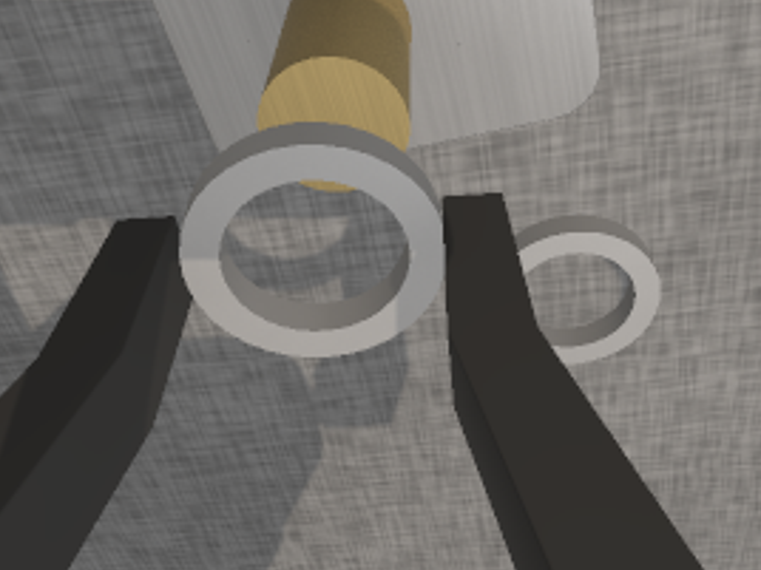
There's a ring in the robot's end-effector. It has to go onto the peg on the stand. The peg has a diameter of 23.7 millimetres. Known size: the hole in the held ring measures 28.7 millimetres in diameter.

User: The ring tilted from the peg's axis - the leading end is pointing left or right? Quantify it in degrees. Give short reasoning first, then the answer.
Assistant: Leading end at (316, 234)
10 mm back along its center line: (315, 272)
If it were straight, that would be at (310, 273)
The difference has a component of 5.2 px right
At about 6.78 px/mm, that's 5.2 / 6.78 = 0.8 mm
Its rear end leans asin(0.8 / 10) = 5° that way, so its leading end points left
=> Left, 5°
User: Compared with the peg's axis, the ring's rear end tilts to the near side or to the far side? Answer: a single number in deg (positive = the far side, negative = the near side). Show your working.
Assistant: If it were straight, the ring would be seen about 36° from end-on
It's seen about 35° from end-on
Its rear end leans 36 - 35 = 1° to the near side, so its leading end points to the far side
=> -1
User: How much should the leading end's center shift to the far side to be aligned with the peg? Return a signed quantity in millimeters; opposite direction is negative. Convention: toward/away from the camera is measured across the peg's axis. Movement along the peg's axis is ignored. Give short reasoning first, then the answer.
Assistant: Leading end at (316, 234), peg at (333, 127)
Gap along the axis ≈ 8.1 mm
Pushed straight on, it lands at (320, 205)
Its miss has a component of 78.5 px to the far side
Scale that way ≈ 5.31 px/mm
Offset = 78.5 / 5.31 = 14.8 mm
=> -14.8
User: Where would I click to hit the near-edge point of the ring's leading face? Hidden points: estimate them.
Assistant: (332, 122)
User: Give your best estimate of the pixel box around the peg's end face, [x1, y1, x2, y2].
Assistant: [257, 57, 409, 191]
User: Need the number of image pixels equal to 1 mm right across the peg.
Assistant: 6.5
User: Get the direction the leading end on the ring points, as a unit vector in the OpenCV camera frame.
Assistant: [-0.09, -0.61, 0.79]
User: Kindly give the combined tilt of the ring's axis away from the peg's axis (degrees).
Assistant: 4°
